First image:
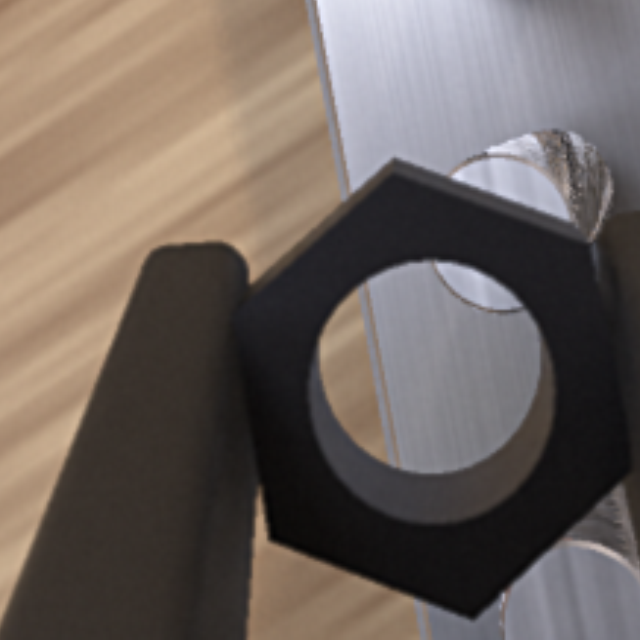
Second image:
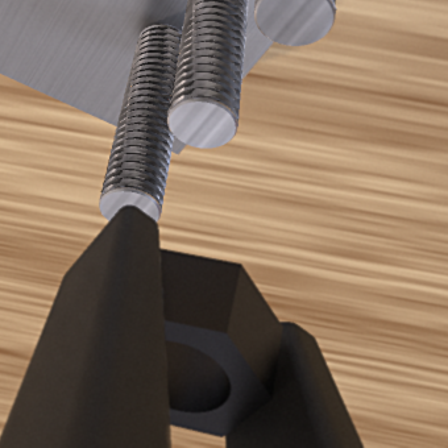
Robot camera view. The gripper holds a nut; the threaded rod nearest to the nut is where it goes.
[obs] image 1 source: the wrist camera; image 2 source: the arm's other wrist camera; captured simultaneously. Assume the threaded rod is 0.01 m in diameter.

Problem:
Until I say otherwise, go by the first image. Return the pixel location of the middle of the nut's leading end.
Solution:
(429, 354)

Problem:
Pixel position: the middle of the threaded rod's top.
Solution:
(499, 233)

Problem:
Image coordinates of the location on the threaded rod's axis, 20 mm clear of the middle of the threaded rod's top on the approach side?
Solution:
(454, 268)

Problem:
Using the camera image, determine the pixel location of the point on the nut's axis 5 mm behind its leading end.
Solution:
(431, 374)

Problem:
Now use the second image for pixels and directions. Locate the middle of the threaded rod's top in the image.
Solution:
(202, 125)

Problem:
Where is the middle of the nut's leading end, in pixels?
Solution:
(196, 306)

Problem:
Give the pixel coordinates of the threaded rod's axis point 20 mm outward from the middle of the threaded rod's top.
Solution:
(185, 253)

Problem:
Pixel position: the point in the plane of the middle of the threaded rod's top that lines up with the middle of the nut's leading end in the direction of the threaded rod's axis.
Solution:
(217, 114)

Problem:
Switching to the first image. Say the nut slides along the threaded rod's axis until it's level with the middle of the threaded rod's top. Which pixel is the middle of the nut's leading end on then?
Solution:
(499, 284)

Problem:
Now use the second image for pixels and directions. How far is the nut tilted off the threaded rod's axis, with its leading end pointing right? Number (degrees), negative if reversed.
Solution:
7

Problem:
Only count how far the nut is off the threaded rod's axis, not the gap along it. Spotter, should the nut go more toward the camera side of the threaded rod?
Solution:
No

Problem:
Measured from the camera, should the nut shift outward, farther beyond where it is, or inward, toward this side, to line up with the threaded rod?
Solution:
Outward

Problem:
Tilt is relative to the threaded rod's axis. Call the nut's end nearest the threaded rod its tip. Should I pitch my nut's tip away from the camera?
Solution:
No.

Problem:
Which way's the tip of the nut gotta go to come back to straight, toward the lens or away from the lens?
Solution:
Toward
